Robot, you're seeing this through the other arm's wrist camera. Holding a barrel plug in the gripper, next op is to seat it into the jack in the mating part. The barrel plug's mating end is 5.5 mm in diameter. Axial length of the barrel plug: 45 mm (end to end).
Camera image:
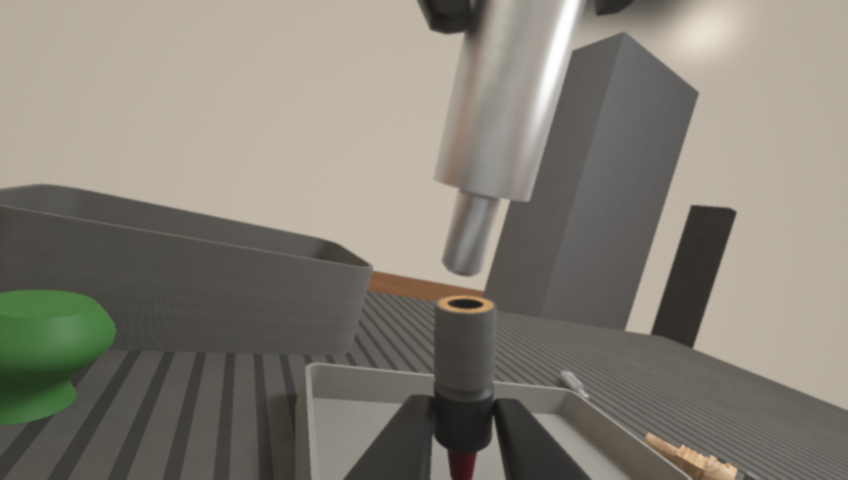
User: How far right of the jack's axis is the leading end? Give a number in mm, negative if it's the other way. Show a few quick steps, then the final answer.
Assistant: Leading end at [460, 270], jack at [465, 303]
Gap along the axis ≈ 7.3 mm
Pushed straight in, it lands at [459, 324]
Its miss has a component of 5.8 px left
Scale that way ≈ 6.82 px/mm
Offset = 5.8 / 6.82 = 0.9 mm
Final answer: -0.9
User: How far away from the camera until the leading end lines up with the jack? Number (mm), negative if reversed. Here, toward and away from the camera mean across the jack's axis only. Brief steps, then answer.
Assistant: Leading end at [460, 270], jack at [465, 303]
Gap along the axis ≈ 7.3 mm
Pushed straight in, it lands at [459, 324]
Its miss has a component of 20.6 px closer to the camera
Scale that way ≈ 2.16 px/mm
Offset = 20.6 / 2.16 = 9.5 mm
Final answer: 9.5
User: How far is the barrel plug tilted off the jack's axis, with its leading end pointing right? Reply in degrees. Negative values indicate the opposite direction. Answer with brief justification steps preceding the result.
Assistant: Leading end at [460, 270]
30 mm back along its center line: [522, 21]
If it were straight, that would be at [465, 29]
The difference has a component of 54.9 px right
At about 8.71 px/mm, that's 54.9 / 8.71 = 6.3 mm
Its back end leans asin(6.3 / 30) = 12° that way, so its leading end points left
Final answer: -12
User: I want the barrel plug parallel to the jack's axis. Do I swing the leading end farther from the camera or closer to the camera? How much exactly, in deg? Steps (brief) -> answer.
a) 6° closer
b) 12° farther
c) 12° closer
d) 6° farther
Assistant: If it were straight, the barrel plug would be seen about 78° from end-on
It's seen about 72° from end-on
Its back end leans 78 - 72 = 6° closer to the camera, so its leading end points farther from the camera
Final answer: a
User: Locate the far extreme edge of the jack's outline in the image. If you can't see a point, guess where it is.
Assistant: [465, 298]
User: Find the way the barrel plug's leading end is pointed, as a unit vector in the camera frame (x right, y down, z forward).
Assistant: [-0.20, 0.95, 0.25]
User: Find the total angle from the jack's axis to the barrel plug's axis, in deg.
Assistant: 14
